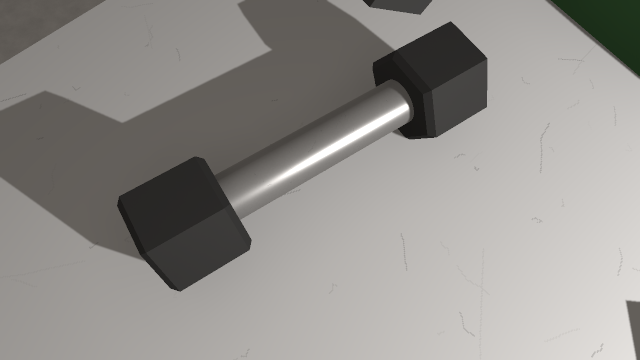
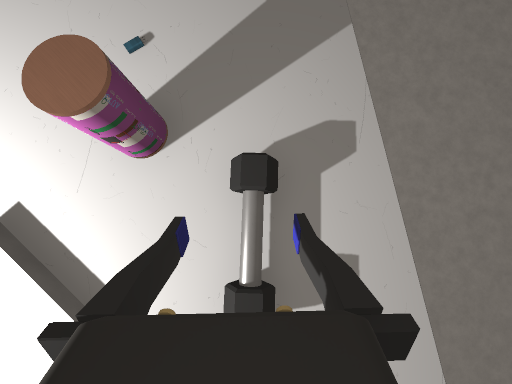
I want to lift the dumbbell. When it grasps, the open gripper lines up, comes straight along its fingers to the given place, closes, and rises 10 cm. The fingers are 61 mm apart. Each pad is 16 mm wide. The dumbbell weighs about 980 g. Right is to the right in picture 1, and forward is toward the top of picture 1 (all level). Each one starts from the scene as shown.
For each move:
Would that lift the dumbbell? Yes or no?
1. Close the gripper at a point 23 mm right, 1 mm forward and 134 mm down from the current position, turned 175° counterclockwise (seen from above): Yes
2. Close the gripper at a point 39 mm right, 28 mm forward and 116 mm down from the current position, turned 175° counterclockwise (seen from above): No
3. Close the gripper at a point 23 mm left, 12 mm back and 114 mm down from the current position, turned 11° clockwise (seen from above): No
